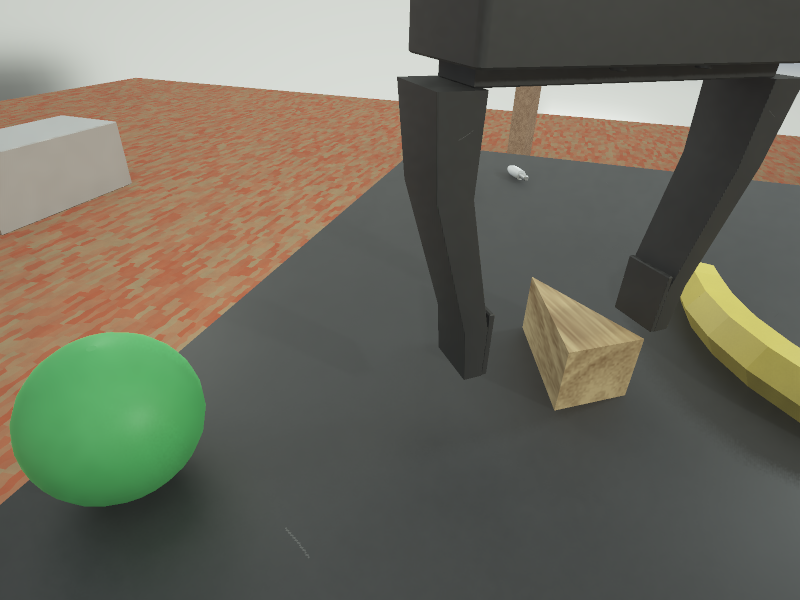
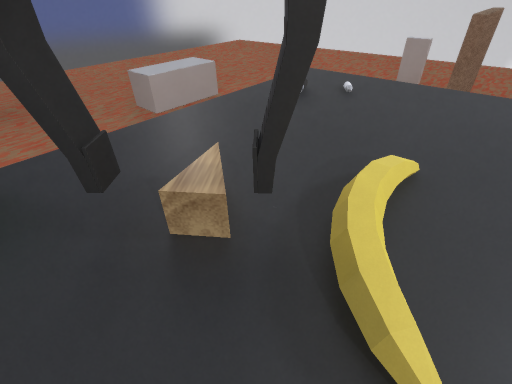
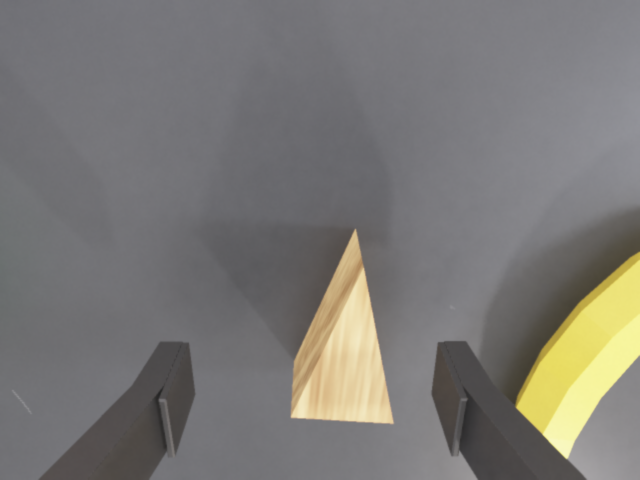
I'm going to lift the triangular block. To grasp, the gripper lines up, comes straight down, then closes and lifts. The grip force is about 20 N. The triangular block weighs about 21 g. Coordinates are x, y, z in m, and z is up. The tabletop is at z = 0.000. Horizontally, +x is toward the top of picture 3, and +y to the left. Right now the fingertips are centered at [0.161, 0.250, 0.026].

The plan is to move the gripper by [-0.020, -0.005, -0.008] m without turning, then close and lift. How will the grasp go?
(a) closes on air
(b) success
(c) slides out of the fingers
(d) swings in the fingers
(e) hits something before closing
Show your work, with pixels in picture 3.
Open fingertips: [217, 397] and [438, 396]
Their height above the table: 0.018 m
Way in: clear.
The fingers overlap it by 0.014 m from their tips.
Width at the pads: 0.035 m
Once gripped, the pads press on it head-on.
Weight: about 21 g
Center of mass: [345, 346], 0.018 m horizontally from the middle of where it's gripped
The pads can hold that.
Answer: b
